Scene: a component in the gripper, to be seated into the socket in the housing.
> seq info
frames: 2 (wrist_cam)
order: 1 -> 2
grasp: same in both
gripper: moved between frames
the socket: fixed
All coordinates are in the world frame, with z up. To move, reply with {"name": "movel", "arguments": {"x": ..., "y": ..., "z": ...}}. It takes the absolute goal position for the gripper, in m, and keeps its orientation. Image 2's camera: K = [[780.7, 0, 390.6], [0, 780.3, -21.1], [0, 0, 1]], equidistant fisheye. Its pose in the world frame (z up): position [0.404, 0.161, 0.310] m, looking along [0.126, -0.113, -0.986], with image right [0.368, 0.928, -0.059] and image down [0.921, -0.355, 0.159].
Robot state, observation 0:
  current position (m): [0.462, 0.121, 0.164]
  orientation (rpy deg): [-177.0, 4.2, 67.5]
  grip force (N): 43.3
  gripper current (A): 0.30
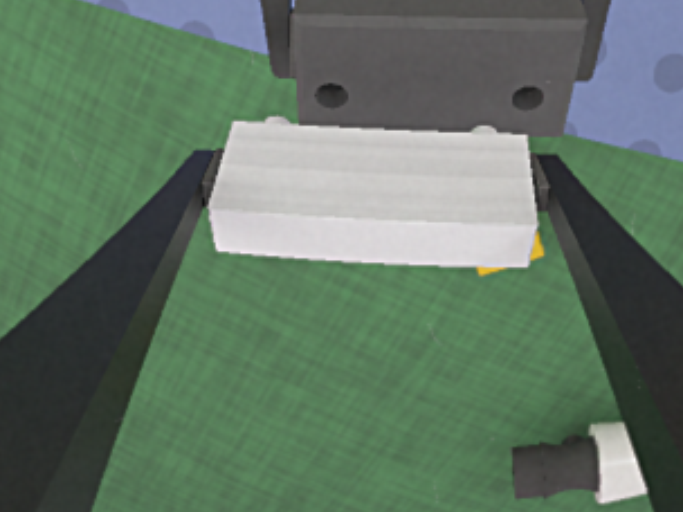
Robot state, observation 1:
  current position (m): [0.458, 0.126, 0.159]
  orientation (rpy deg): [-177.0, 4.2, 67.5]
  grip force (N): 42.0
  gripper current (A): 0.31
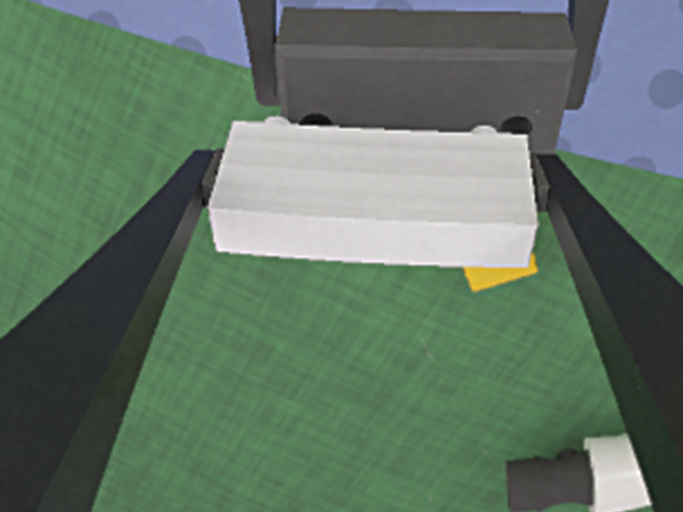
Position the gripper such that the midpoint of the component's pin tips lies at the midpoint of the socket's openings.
{"name": "movel", "arguments": {"x": 0.462, "y": 0.133, "z": 0.154}}
